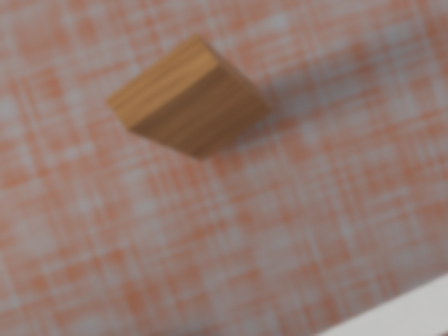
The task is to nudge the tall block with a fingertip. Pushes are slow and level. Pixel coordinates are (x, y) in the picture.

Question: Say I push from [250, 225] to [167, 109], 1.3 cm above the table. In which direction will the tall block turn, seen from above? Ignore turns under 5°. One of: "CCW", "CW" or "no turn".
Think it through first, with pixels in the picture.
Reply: In the picture, it goes mostly up.
The center of mass is at [199, 105]. Projected to the push's height, it's at [219, 117].
The push's line passes left of the center of mass.
Pushing up, left of the center of mass, turns it clockwise.
Answer: CW
